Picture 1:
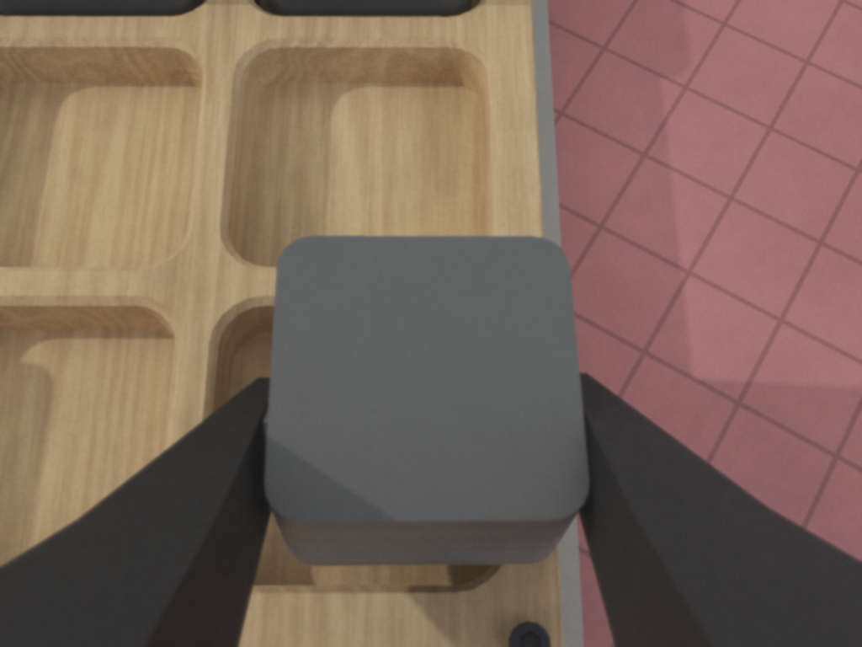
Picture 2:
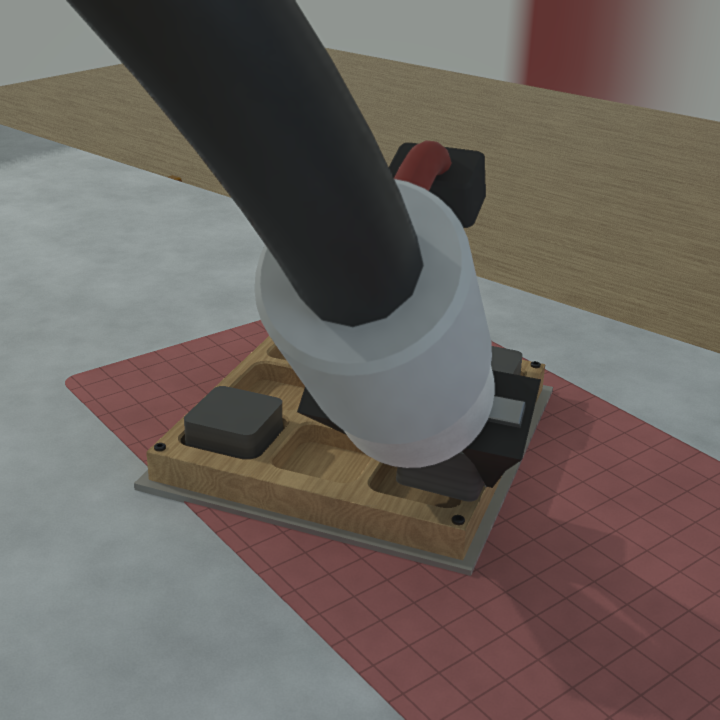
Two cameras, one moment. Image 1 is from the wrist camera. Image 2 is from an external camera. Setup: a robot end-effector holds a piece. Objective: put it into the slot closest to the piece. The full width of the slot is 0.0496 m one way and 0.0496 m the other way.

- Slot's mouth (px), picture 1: (354, 435)
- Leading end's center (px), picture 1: (421, 432)
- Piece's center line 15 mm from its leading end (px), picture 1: (423, 399)
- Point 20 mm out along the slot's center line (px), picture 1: (345, 398)
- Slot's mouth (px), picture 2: (424, 473)
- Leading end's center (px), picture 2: (445, 472)
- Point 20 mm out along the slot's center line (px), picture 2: (426, 442)
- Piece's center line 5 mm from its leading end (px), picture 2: (446, 464)
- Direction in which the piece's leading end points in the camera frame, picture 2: [-0.07, 0.90, 0.43]
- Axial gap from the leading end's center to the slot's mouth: 4.0 mm
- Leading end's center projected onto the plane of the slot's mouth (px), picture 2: (444, 478)
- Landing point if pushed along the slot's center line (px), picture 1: (421, 438)

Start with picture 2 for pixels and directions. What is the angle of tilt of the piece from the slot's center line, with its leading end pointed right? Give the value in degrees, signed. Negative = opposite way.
-3

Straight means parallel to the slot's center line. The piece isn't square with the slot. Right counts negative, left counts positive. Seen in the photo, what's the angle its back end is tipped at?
-3°

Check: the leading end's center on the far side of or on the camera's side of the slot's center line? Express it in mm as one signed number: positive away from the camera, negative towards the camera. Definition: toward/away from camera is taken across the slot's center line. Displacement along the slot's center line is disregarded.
-3.5

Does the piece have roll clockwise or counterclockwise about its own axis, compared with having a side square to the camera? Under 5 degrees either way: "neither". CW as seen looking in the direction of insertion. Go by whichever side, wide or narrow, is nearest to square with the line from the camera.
Clockwise

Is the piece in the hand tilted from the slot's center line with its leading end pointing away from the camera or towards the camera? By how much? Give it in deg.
3 degrees towards

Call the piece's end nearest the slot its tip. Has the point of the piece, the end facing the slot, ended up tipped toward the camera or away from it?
Toward the camera

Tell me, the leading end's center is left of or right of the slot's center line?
Right

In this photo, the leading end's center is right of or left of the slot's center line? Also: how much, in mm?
10.9 mm right

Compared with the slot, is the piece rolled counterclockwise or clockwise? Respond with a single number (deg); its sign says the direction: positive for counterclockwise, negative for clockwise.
1

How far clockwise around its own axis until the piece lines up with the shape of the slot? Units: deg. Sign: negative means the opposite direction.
1
